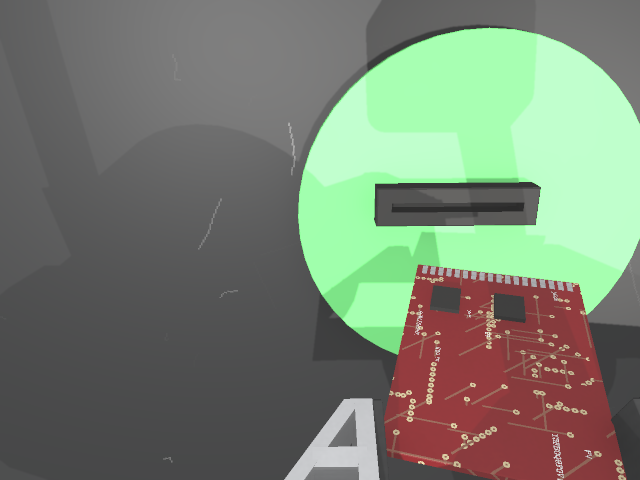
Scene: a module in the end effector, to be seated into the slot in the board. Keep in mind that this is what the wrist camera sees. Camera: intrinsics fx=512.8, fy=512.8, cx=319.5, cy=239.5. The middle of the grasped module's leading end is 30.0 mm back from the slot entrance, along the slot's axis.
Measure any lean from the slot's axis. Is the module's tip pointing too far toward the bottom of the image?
No
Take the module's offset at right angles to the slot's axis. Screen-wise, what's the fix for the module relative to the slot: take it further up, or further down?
Take it further up on the screen.
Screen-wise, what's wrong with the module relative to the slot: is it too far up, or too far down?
It's too far down on the screen.
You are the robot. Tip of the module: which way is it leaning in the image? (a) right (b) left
a
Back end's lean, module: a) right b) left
b
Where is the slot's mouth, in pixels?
[457, 207]
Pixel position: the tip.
[494, 275]
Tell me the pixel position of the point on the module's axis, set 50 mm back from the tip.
[496, 438]
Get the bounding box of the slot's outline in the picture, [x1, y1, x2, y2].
[391, 202, 524, 212]
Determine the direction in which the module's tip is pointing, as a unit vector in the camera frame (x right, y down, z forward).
[0.28, -0.50, 0.82]
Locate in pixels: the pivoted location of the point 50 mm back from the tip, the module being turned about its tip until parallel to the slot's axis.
[594, 401]
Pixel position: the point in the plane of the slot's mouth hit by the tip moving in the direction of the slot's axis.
[464, 236]
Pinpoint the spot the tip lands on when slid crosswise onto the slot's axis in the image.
[488, 240]
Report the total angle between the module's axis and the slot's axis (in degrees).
19°
